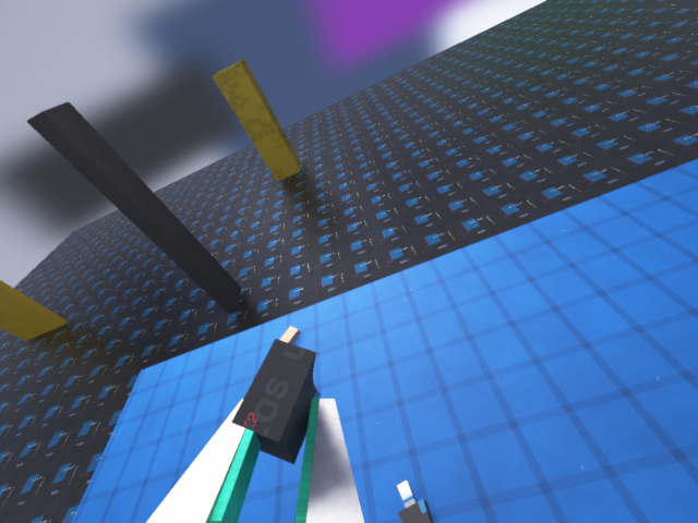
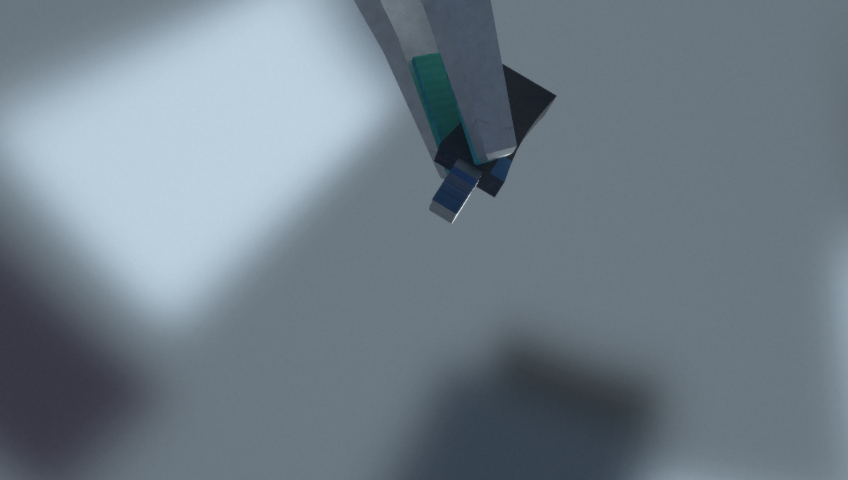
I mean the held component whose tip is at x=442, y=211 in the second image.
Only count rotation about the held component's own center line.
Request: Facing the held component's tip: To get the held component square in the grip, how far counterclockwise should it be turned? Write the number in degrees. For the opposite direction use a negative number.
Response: -19
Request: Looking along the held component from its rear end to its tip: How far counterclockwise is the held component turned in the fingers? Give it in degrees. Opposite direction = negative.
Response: -19
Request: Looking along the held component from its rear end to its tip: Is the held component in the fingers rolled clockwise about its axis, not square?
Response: yes
